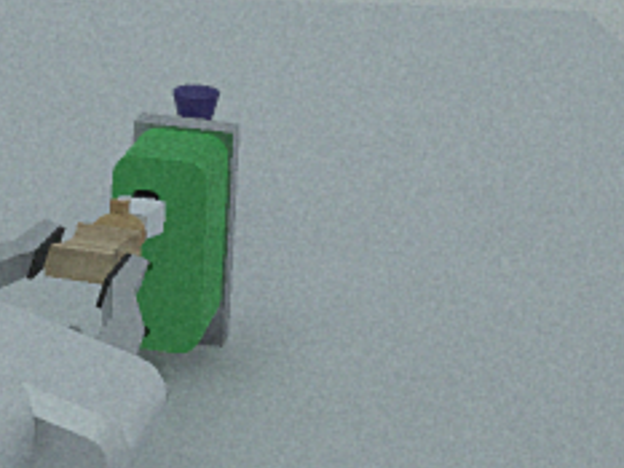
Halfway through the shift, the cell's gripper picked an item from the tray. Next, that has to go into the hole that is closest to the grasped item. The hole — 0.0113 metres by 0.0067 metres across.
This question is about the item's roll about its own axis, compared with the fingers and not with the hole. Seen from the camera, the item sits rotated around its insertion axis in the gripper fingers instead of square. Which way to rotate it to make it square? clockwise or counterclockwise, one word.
clockwise

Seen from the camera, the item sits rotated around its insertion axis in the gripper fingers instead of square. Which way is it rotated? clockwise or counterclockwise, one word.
counterclockwise

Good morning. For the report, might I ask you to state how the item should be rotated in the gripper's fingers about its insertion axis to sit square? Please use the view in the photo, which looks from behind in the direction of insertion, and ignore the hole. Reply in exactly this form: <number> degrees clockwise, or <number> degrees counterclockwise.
15 degrees clockwise

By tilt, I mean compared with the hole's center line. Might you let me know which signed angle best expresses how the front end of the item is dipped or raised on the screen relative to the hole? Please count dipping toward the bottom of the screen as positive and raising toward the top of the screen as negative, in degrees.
+6°

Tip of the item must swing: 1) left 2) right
1

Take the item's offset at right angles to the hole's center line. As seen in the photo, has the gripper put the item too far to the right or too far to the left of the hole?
It has put it too far to the right.
